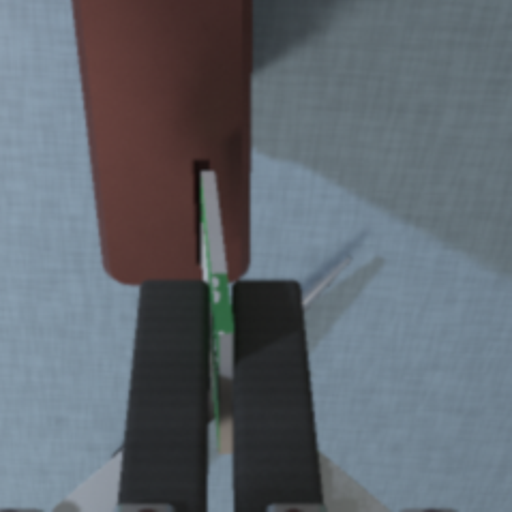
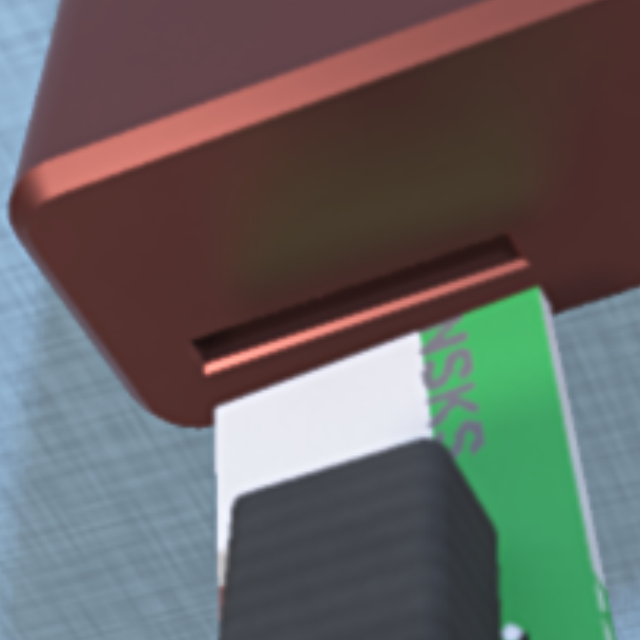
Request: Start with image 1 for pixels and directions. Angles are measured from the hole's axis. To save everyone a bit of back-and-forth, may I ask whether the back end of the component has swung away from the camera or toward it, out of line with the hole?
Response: Toward

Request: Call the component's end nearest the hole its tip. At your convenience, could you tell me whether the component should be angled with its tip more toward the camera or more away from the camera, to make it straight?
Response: Toward

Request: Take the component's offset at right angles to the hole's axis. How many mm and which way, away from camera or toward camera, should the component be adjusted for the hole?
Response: 1.7 mm away from the camera.

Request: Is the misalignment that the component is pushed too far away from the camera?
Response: No

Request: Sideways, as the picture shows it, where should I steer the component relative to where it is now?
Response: Further left

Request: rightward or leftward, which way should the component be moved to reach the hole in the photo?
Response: leftward

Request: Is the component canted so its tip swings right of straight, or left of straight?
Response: Left

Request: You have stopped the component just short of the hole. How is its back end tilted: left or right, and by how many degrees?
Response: Right, 5°

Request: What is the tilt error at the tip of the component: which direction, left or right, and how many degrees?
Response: Left, 5°
